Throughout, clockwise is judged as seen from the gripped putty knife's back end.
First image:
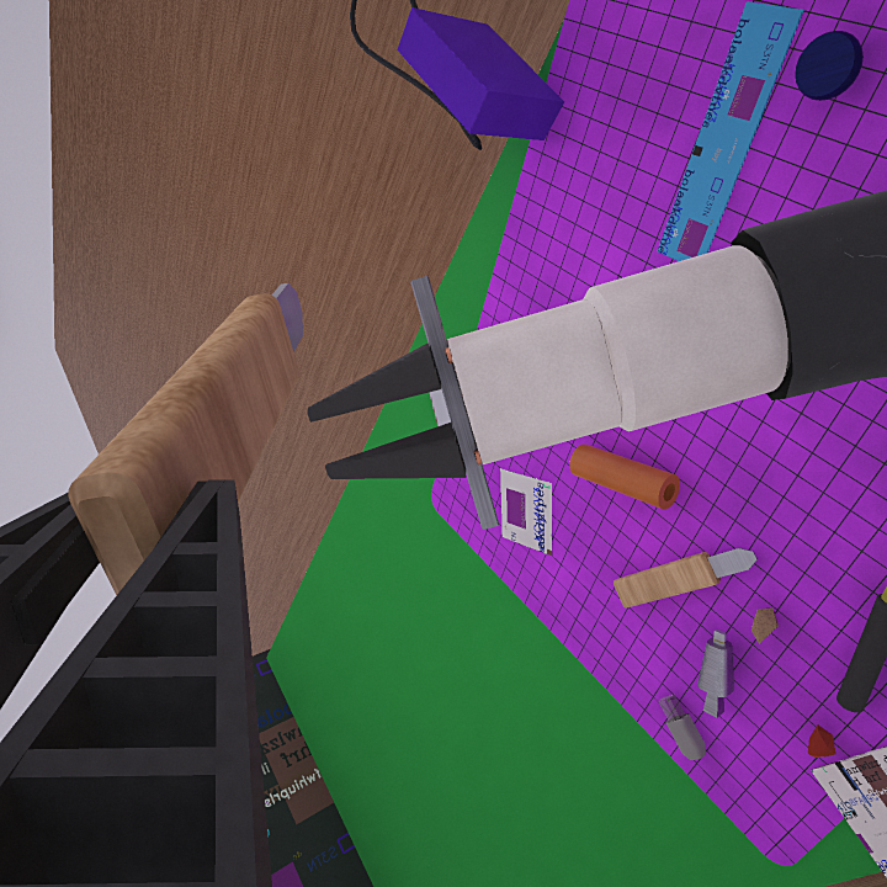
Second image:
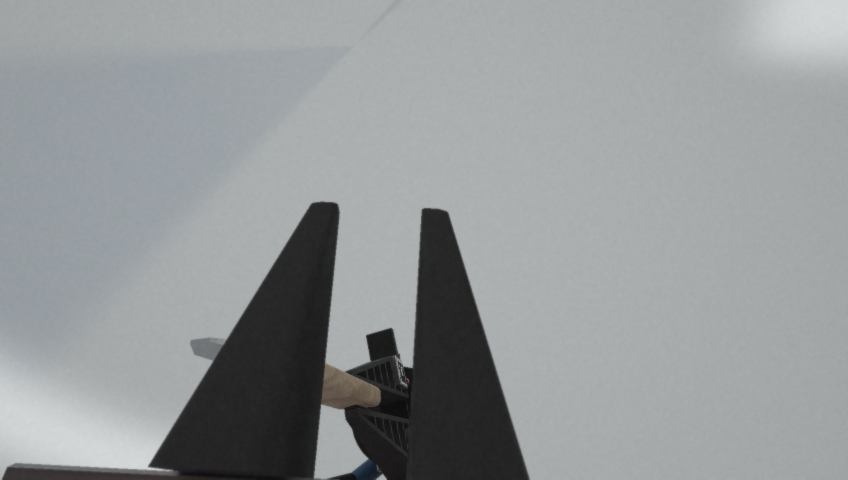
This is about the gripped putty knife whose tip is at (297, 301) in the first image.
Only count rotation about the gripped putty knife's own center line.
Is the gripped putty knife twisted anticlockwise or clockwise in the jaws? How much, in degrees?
Anticlockwise, 10.0°
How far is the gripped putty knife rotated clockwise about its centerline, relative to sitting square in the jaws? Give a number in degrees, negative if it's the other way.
-10.0
